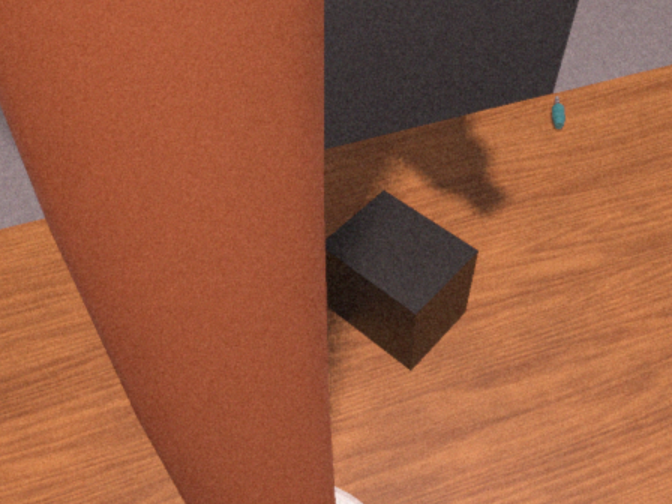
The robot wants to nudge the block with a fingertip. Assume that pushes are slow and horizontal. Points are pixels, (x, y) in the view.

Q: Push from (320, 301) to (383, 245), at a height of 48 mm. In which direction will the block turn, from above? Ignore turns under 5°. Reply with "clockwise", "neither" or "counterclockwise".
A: clockwise
